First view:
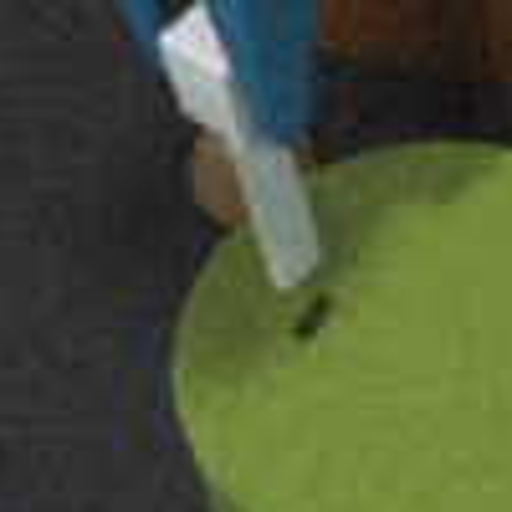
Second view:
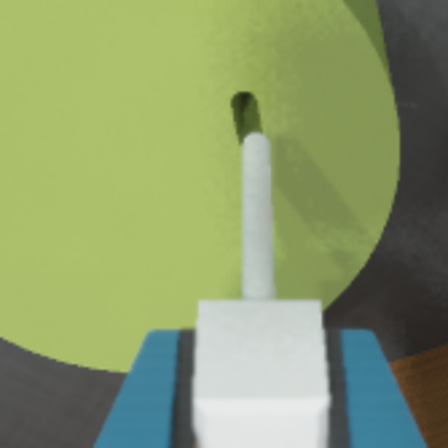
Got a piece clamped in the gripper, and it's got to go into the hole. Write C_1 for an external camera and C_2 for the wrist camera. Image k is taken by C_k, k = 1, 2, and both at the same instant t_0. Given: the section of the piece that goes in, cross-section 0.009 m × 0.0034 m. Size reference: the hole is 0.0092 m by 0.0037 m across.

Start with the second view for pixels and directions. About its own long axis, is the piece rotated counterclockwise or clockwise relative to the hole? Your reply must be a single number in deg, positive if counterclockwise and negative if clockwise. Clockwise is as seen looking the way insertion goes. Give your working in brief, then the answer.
Across its tip, its midline runs from (243, 162) to (269, 162)
Matched to the hole, that would run from (243, 164) to (269, 160)
So it's rolled about 10° clockwise
Answer: -10
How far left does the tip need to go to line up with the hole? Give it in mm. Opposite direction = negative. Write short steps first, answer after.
Tip at (256, 162), hole at (247, 121)
Gap along the axis ≈ 10.7 mm
Pushed straight in, it lands at (256, 123)
Its miss has a component of 9.0 px right
Scale that way ≈ 7.25 px/mm
Offset = 9.0 / 7.25 = 1.2 mm
Answer: 1.2
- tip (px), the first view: (297, 270)
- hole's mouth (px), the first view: (314, 317)
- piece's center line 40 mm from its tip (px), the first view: (245, 101)
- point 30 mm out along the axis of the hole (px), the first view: (278, 197)
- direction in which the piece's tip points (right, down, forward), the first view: [0.08, 0.57, 0.82]
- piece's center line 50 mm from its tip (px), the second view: (260, 411)
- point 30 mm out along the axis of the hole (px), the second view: (245, 240)
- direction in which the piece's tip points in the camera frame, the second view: [-0.01, -0.53, 0.84]
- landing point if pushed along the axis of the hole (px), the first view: (309, 311)
